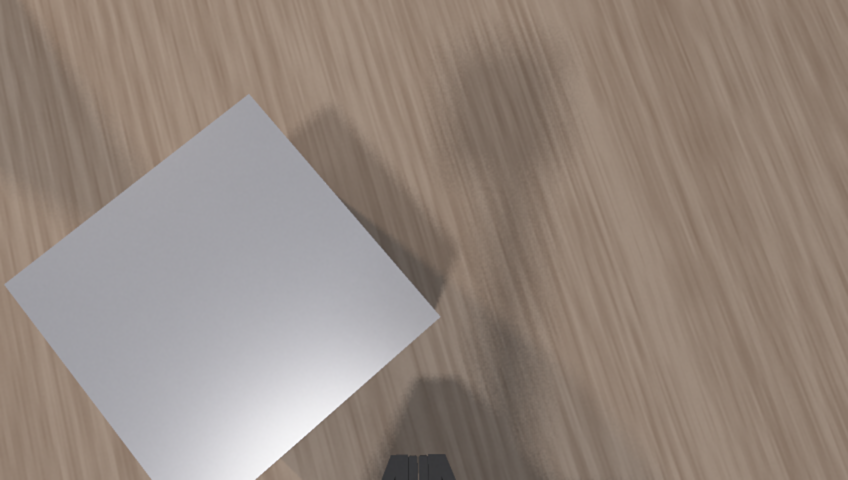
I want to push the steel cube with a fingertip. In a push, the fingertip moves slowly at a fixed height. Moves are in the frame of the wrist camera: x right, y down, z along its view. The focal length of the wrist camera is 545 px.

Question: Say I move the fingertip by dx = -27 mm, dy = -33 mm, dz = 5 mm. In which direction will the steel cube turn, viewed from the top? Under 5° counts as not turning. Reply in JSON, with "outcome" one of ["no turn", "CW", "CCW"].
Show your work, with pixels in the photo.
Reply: The push goes from (418, 470) to (307, 324).
In the photo, it goes mostly up.
The center of mass is at (264, 305). Projected to the push's height, it's at (260, 304).
The push's line passes right of the center of mass.
Pushing up, right of the center of mass, turns it counterclockwise.
Answer: {"outcome": "CCW"}
